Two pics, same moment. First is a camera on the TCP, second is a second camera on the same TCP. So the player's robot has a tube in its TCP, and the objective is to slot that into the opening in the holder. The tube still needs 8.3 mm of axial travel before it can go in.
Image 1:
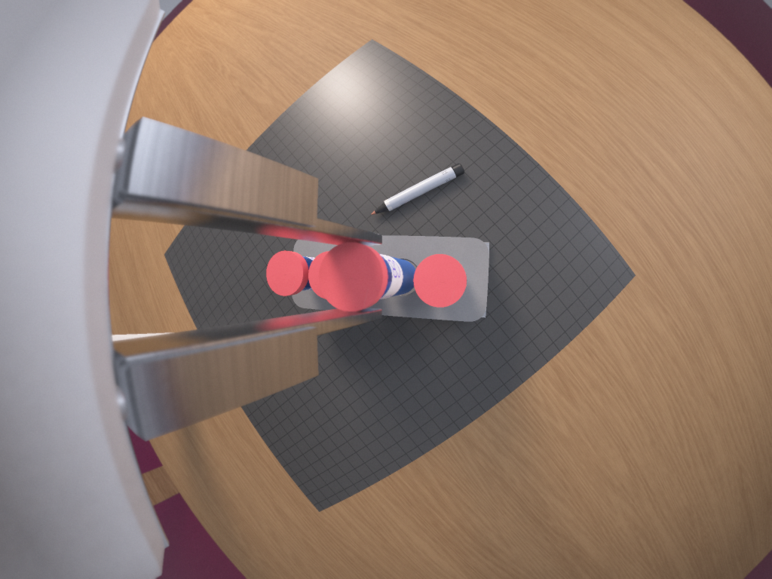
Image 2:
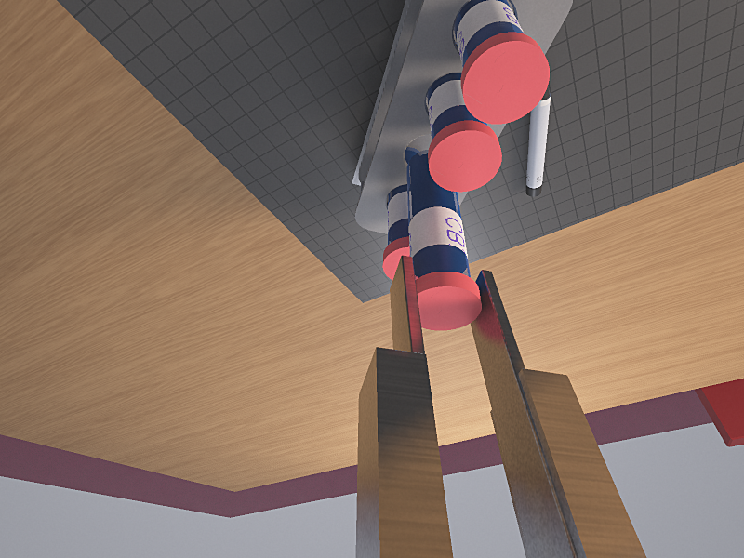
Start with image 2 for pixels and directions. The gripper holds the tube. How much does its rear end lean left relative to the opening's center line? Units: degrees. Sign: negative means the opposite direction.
0

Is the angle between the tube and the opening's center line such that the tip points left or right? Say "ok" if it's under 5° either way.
ok

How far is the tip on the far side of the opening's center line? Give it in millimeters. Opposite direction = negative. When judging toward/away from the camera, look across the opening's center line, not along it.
1

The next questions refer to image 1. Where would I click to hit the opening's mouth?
(402, 277)

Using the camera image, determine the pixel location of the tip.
(400, 276)

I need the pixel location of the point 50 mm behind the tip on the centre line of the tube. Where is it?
(377, 276)

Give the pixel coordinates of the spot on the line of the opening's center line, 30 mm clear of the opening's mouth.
(390, 277)

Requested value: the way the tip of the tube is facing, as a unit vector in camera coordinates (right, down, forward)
[0.27, -0.04, 0.96]

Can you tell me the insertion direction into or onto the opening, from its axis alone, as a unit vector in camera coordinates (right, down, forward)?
[0.27, -0.04, 0.96]

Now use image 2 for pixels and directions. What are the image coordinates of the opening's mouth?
(428, 157)

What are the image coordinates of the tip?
(429, 168)

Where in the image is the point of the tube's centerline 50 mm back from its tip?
(436, 238)

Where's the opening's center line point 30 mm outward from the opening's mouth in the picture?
(431, 194)

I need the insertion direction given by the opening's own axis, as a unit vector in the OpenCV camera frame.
[0.03, -0.76, 0.65]

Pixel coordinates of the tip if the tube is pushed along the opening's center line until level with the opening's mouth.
(428, 158)

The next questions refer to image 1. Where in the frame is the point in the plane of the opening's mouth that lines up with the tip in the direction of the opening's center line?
(403, 276)
